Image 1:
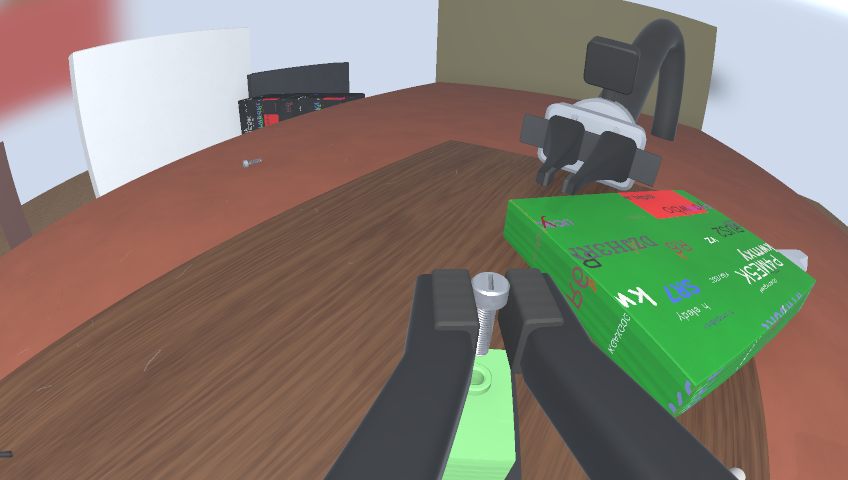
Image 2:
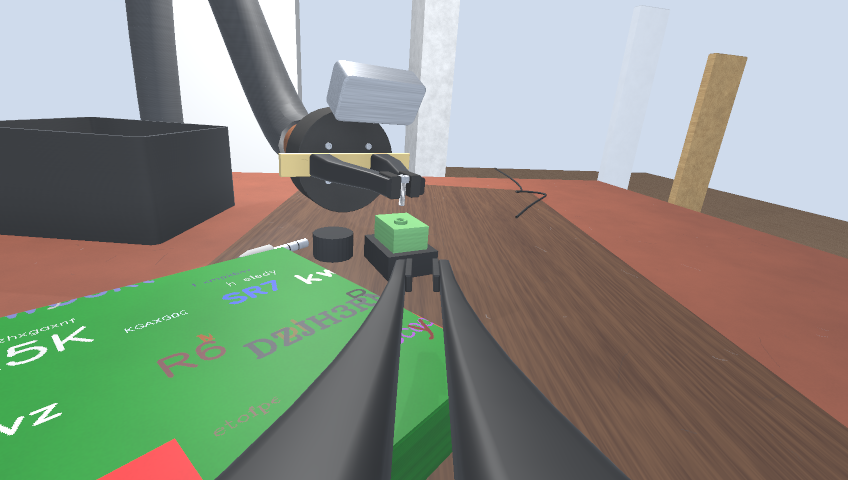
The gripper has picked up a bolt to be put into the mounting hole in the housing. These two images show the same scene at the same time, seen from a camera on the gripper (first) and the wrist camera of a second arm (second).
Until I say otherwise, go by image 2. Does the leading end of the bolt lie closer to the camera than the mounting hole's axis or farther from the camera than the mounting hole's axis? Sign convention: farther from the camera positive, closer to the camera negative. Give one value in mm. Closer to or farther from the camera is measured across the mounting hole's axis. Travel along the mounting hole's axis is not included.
0.2
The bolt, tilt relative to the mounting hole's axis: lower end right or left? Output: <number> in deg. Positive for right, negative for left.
-1
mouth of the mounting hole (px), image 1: [474, 375]
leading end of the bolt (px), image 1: [479, 350]
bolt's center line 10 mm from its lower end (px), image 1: [485, 317]
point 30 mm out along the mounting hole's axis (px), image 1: [493, 277]
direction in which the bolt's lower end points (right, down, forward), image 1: [-0.01, 0.87, 0.49]
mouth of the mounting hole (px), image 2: [400, 219]
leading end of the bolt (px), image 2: [401, 205]
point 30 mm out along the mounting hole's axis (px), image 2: [403, 174]
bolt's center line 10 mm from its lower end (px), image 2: [402, 190]
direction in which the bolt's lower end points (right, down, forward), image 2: [-0.09, 0.94, 0.32]
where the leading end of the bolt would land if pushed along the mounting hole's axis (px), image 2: [400, 219]
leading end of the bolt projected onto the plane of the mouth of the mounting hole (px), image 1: [474, 376]
